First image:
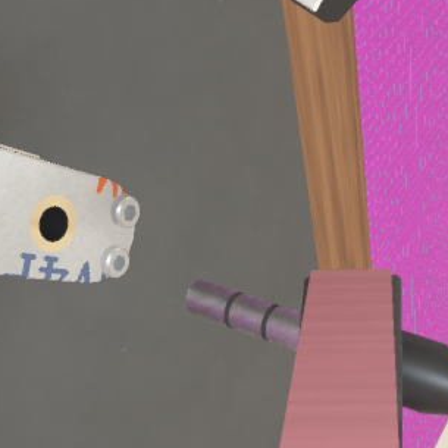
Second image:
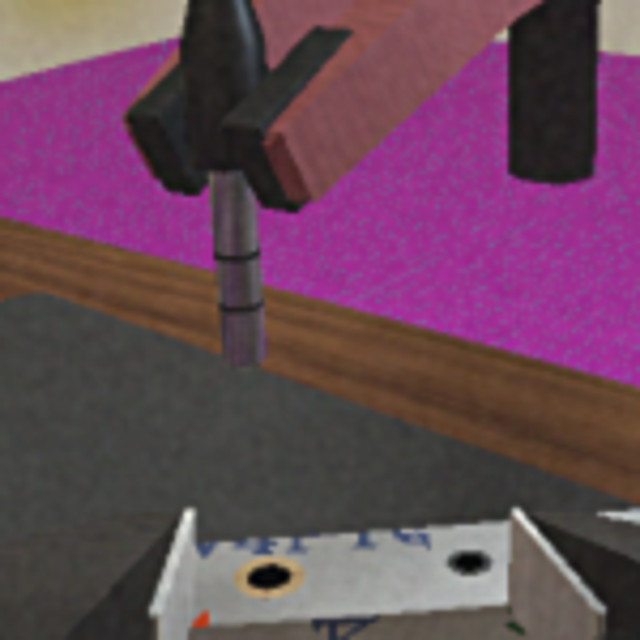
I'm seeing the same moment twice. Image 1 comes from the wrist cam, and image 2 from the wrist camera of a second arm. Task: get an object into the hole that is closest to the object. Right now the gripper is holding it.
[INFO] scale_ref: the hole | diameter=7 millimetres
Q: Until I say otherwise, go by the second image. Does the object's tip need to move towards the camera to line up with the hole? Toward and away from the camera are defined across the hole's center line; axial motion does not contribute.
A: Yes
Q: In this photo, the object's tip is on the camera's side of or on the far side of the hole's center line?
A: Far side
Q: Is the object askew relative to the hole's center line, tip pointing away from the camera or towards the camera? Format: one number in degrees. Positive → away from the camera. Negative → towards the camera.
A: 0.9
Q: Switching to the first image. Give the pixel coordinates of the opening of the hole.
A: (53, 224)
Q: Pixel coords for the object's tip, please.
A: (193, 295)
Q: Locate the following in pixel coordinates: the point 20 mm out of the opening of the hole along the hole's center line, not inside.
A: (132, 251)
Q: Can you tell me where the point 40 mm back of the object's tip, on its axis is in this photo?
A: (396, 366)
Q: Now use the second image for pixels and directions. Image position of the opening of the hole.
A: (269, 577)
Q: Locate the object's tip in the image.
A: (245, 362)
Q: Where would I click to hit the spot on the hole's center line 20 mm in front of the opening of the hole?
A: (258, 464)
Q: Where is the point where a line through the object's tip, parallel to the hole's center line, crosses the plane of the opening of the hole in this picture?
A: (264, 563)
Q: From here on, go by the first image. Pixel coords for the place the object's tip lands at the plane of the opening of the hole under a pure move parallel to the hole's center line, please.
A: (52, 244)
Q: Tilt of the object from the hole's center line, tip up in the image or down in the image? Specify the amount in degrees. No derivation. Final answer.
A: Down, 0.7 degrees
